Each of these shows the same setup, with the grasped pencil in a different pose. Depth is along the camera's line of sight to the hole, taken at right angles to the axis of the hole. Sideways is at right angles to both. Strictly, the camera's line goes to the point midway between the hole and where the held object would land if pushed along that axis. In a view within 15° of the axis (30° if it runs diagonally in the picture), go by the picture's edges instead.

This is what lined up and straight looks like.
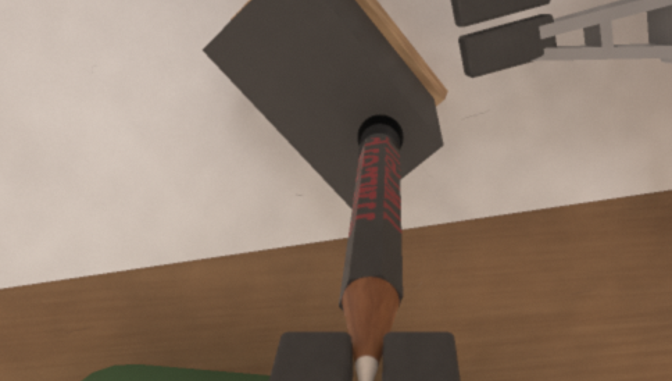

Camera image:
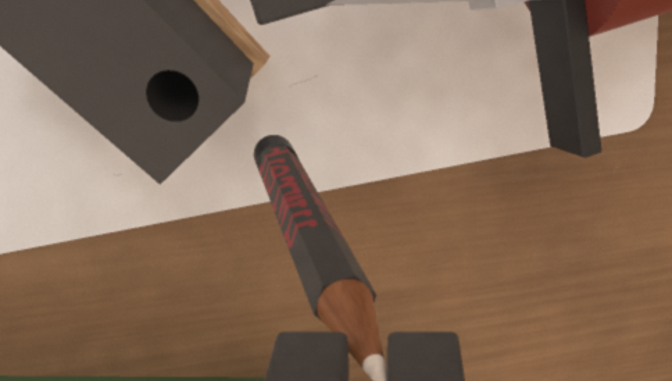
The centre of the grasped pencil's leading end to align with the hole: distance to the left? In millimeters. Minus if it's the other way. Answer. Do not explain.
26.6
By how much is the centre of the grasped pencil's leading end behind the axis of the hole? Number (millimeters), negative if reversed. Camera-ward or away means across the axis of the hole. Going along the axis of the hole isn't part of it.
4.7
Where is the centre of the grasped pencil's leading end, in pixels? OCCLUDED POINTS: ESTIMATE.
(273, 153)

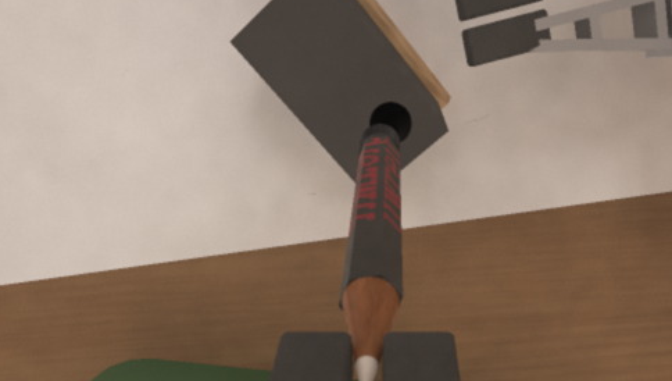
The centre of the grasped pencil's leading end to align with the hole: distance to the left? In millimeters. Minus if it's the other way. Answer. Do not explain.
-2.6
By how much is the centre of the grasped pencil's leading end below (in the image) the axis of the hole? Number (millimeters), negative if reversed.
0.7
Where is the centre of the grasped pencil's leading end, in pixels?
(380, 142)

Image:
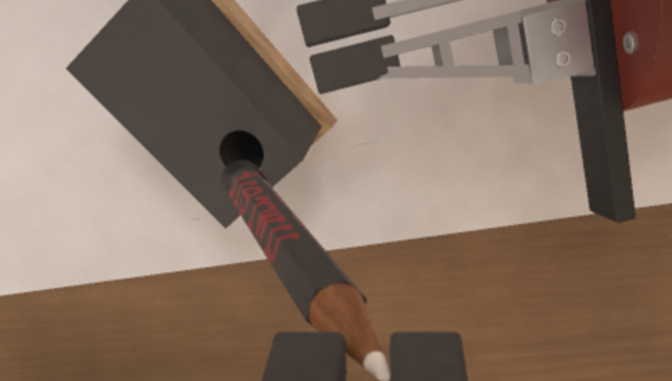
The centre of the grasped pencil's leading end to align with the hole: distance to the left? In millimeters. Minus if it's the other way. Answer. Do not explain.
3.0
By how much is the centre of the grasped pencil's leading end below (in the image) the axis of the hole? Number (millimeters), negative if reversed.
3.1
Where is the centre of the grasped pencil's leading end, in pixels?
(241, 178)

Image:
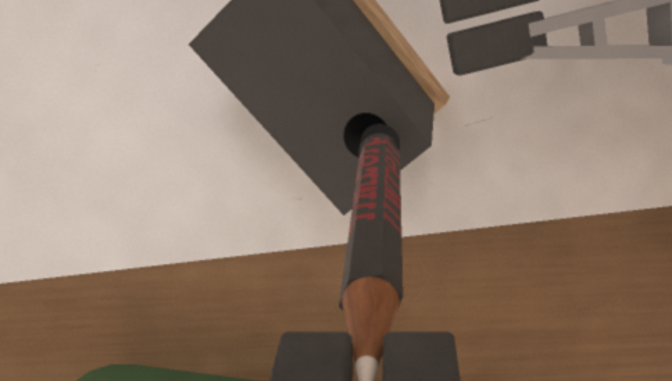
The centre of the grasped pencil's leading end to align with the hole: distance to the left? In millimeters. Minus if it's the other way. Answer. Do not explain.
3.7
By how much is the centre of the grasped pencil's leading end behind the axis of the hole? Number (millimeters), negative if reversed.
0.0
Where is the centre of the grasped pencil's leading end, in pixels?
(380, 142)

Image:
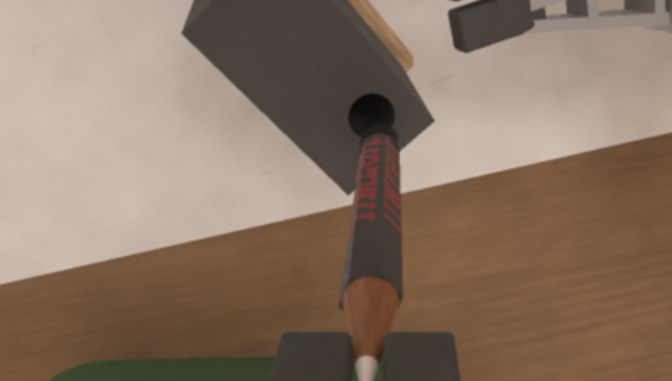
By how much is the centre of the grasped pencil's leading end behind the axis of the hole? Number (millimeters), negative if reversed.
5.7
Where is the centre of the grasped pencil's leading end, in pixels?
(380, 142)

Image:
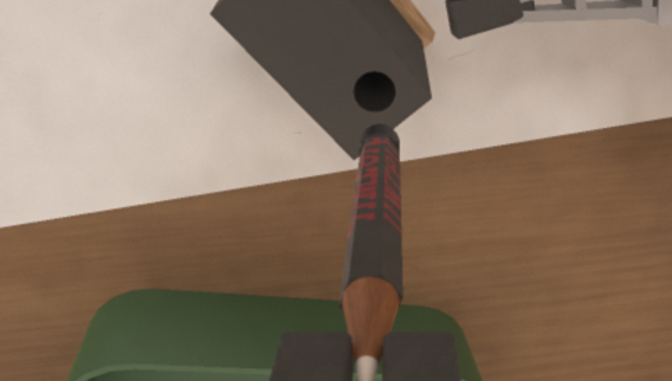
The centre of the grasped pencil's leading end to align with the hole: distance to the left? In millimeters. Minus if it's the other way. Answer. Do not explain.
1.4
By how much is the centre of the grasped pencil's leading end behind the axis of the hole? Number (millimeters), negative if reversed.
1.5
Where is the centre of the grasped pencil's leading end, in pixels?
(380, 142)

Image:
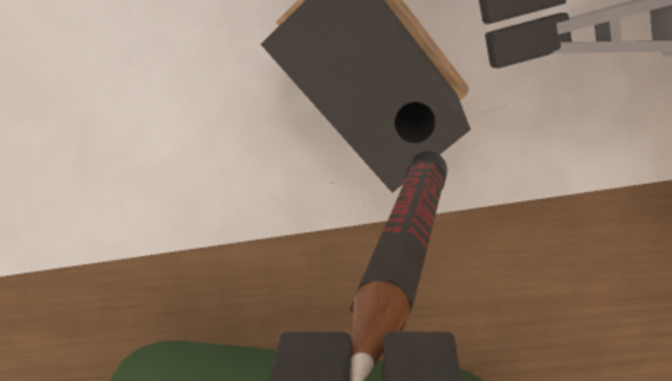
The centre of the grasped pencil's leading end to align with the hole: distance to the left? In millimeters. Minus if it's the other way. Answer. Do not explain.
2.8
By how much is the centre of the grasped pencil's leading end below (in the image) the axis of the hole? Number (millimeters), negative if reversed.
4.9
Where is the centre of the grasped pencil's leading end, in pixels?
(428, 169)
